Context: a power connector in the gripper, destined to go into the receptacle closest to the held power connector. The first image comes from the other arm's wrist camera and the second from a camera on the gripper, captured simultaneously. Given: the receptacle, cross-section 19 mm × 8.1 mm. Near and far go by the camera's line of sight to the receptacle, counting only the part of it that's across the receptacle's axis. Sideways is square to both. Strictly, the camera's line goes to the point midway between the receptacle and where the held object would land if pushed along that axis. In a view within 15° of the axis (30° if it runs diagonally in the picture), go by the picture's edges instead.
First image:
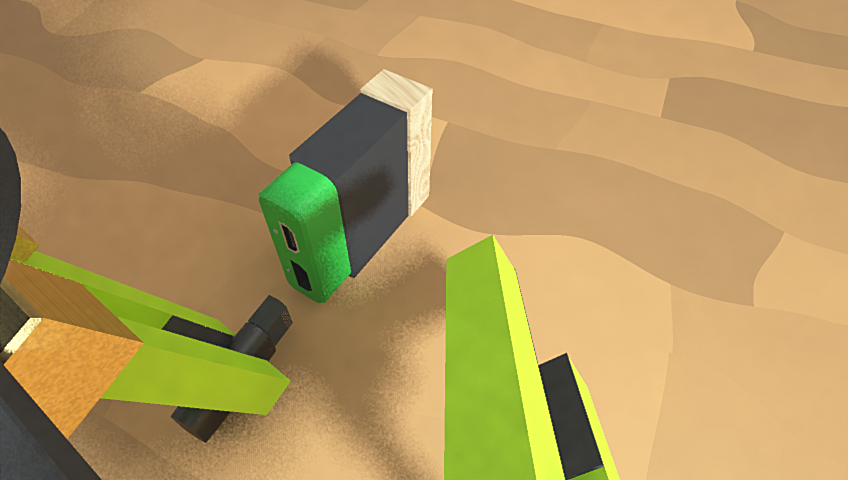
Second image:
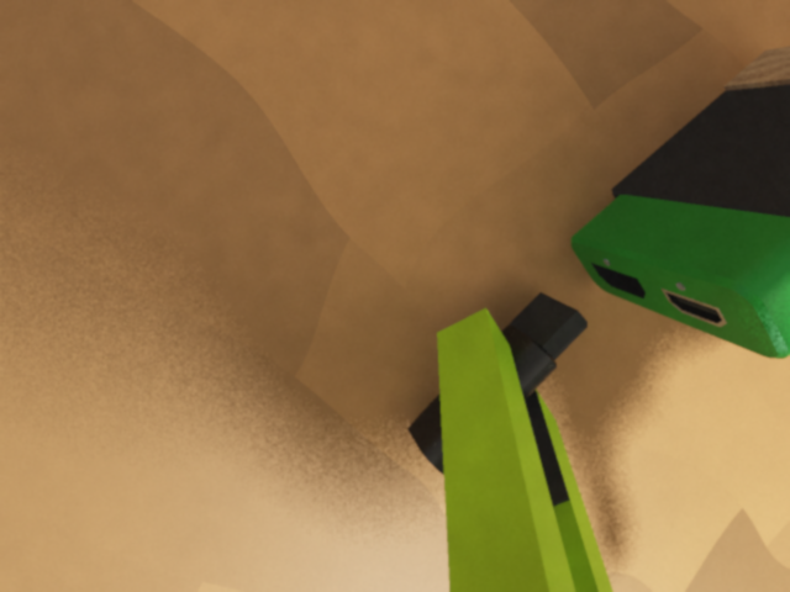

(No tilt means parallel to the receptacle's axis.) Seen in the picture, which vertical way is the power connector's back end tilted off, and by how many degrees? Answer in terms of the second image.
Down, 4.1°

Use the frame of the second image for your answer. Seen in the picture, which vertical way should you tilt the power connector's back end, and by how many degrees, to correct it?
Up, 4.1°

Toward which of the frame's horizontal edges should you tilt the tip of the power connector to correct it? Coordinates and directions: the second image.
Toward the bottom edge

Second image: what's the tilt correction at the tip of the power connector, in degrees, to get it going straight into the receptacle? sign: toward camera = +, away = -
-3.1°

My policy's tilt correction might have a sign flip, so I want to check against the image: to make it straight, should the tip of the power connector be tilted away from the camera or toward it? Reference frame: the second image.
The tip should be tilted away from the camera.

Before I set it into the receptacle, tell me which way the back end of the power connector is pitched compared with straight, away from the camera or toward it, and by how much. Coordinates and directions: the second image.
Away from the camera by 3.1°

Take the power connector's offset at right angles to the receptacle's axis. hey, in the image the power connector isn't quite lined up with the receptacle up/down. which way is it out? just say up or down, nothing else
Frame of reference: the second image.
up

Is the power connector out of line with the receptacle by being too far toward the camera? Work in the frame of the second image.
No

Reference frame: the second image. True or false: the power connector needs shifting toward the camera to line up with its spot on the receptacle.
True

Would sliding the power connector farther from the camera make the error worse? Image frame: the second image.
Yes
